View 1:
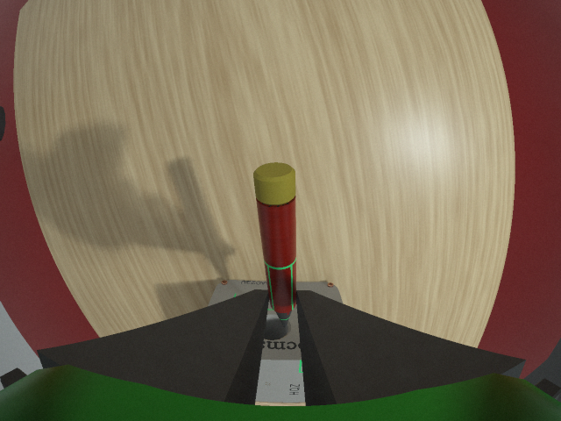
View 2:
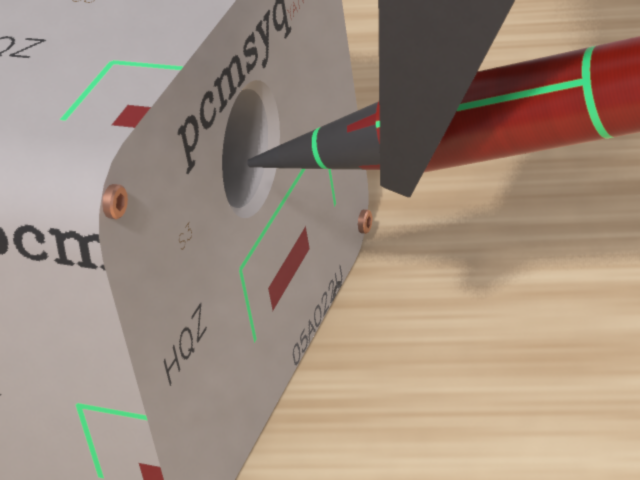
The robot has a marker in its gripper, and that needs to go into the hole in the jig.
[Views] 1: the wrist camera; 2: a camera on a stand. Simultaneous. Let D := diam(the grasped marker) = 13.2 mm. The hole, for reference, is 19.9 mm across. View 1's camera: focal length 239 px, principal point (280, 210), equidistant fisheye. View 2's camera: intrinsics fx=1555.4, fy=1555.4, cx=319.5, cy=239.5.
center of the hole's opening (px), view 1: (272, 326)
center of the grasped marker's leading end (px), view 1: (284, 326)
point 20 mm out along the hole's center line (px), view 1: (271, 301)
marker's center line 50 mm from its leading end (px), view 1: (280, 271)
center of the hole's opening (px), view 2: (252, 149)
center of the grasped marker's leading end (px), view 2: (249, 163)
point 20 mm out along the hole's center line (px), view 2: (365, 161)
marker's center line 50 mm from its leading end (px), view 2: (540, 104)
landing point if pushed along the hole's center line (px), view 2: (230, 161)
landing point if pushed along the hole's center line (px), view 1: (284, 330)
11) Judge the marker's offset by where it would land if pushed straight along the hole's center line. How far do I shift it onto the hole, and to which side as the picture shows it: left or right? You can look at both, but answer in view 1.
8 mm to the left
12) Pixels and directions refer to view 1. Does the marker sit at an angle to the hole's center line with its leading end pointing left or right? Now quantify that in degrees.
right, 3.3°
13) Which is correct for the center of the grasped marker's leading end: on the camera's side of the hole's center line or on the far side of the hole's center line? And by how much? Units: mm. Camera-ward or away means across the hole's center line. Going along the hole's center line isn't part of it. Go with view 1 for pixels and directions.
camera's side, 3 mm
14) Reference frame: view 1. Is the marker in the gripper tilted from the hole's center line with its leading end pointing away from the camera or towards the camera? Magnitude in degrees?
away, 16.9°
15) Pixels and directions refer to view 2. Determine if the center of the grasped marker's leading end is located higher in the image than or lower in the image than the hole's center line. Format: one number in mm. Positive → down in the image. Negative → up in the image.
2
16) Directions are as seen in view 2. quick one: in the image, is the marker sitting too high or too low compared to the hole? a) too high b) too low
b
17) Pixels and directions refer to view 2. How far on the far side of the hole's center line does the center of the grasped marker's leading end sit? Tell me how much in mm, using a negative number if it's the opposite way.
-8
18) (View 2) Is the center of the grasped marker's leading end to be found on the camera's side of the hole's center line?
yes
